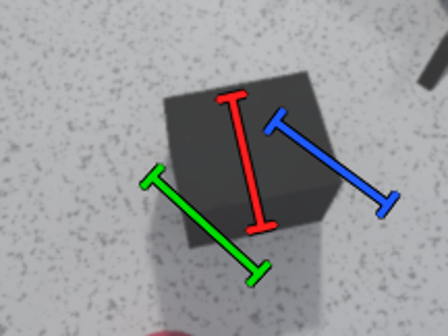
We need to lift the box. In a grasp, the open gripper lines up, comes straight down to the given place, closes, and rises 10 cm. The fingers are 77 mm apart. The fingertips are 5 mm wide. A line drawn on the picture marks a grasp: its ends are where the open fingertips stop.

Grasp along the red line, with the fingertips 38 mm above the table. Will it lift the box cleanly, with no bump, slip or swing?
Yes
